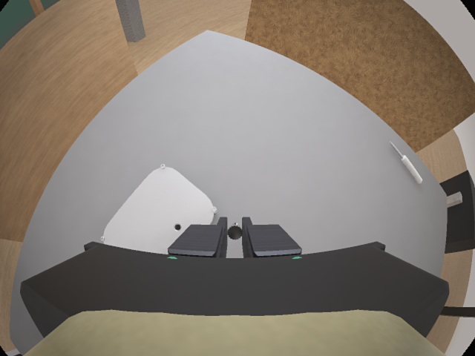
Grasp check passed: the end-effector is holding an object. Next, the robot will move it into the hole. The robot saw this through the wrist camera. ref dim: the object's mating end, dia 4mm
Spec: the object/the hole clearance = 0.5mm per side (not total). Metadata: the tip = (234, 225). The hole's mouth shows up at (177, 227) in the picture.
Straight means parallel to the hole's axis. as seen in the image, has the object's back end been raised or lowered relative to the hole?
it's been lowered.
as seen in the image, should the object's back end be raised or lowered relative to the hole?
it should be raised.
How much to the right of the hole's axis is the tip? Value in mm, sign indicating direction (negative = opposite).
44.8
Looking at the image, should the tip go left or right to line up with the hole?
left
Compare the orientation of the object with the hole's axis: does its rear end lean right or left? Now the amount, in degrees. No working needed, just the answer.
6 degrees left
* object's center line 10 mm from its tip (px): (234, 229)
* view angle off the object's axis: 15 degrees
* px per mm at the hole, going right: 1.2
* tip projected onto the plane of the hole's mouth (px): (233, 226)
